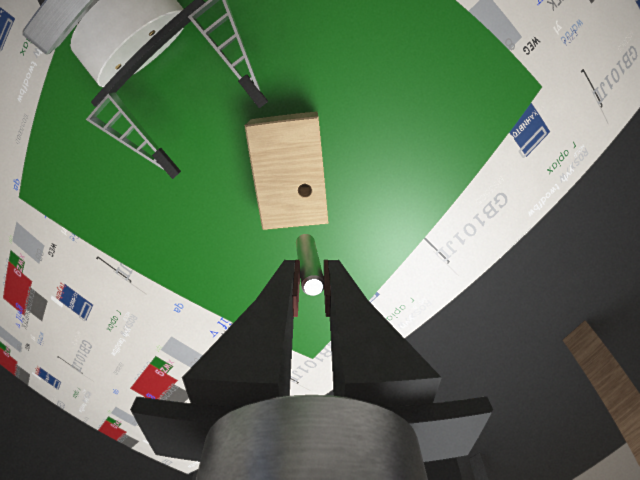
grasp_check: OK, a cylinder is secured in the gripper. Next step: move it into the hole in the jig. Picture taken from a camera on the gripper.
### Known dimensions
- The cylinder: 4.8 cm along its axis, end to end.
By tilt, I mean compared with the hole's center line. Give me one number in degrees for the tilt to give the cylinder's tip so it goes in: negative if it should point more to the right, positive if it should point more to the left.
-5°
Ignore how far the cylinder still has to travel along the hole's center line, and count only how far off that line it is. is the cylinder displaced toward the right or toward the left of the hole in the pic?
toward the right
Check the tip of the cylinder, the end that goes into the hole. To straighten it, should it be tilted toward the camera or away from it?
Toward the camera
